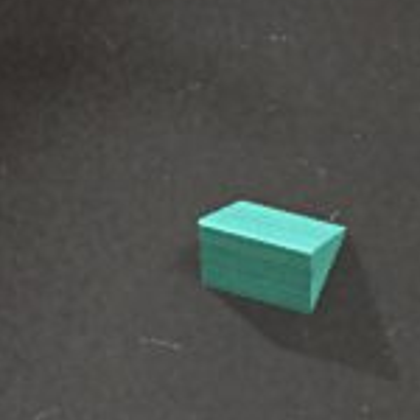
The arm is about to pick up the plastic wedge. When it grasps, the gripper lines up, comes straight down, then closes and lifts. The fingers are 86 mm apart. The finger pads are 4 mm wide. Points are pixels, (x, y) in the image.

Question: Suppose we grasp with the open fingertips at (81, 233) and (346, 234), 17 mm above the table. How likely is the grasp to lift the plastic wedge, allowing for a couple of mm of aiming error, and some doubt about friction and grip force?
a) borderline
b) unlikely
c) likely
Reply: a
